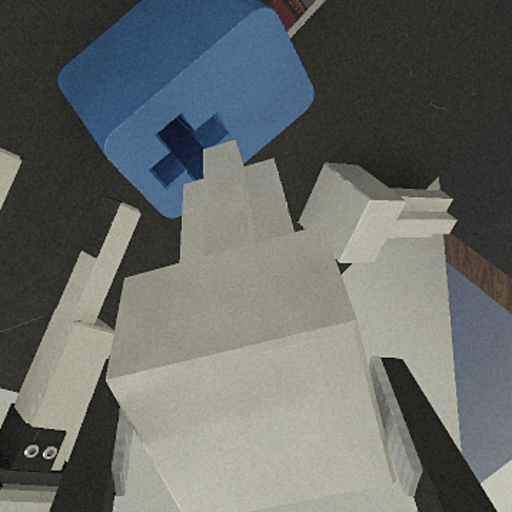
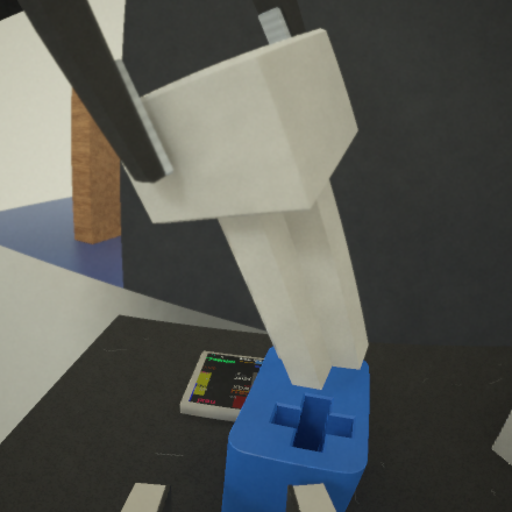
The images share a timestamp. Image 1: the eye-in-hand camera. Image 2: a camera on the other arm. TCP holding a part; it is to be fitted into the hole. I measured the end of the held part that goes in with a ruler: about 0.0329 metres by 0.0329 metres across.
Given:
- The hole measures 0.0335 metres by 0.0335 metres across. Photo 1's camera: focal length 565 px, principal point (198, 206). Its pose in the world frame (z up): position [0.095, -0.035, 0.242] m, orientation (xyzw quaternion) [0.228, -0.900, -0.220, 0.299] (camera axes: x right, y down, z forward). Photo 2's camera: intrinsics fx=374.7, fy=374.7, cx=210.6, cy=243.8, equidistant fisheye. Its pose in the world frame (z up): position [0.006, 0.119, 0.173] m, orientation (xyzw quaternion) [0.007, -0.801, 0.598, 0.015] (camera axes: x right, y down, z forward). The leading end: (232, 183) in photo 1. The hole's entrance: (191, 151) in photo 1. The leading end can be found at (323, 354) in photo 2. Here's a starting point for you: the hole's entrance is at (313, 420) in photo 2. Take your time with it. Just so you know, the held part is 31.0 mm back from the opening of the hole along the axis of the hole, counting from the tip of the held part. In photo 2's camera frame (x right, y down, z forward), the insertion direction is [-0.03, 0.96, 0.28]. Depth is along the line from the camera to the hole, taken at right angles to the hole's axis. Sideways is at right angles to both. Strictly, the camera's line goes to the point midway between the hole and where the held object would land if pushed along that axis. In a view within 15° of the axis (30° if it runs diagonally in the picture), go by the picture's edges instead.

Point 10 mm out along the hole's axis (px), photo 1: (203, 163)
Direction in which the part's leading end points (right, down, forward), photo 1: [0.00, -0.50, 0.87]
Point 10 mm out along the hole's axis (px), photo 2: (318, 402)
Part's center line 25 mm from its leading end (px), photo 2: (308, 306)
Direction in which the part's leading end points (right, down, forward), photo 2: [0.38, 0.82, 0.43]
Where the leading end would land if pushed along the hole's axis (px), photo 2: (310, 415)
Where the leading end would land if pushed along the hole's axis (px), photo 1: (194, 144)
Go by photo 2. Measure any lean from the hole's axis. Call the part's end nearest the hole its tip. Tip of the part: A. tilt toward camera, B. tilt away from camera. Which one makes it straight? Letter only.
A
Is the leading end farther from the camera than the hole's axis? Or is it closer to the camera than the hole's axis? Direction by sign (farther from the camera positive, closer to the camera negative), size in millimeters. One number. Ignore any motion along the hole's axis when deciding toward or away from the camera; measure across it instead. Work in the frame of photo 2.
2.7
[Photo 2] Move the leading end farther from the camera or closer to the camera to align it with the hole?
Closer
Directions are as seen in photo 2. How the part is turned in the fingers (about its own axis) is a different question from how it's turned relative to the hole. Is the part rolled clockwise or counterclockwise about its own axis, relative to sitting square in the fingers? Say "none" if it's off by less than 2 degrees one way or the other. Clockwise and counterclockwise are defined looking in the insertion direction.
Counterclockwise
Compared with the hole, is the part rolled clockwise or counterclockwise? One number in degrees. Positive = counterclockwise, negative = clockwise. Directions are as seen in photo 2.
-15.4
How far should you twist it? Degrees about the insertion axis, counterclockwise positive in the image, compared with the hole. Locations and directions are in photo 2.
+15.4
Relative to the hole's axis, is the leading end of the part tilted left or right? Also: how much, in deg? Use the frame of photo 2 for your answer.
18.6 degrees right
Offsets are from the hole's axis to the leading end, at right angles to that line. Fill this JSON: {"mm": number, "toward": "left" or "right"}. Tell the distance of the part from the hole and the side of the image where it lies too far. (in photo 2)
{"mm": 2.0, "toward": "left"}
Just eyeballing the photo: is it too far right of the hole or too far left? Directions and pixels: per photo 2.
It's too far left.
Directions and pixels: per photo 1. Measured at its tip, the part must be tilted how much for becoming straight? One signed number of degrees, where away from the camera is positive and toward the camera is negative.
-21.2°
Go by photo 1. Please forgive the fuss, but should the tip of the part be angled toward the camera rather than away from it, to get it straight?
Yes
